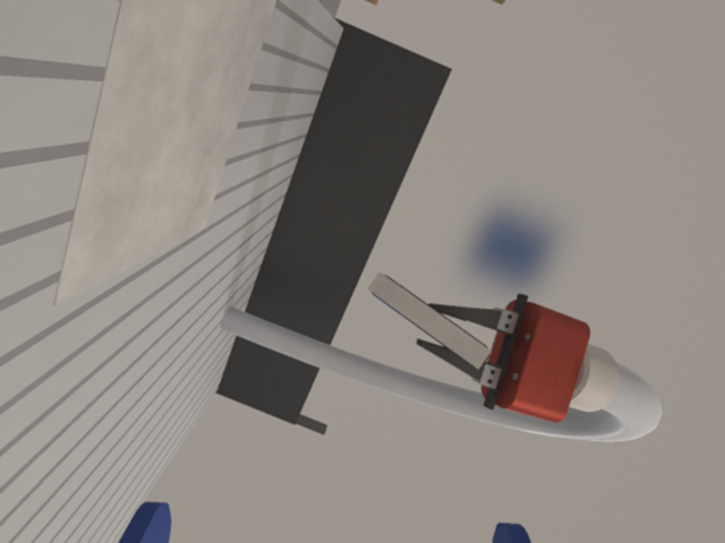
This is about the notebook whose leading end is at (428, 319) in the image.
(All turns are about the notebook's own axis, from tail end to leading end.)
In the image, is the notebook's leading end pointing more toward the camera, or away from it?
Toward
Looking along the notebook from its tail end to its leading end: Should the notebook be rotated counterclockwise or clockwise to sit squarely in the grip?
Clockwise
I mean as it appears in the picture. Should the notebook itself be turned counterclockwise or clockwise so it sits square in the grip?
Counterclockwise
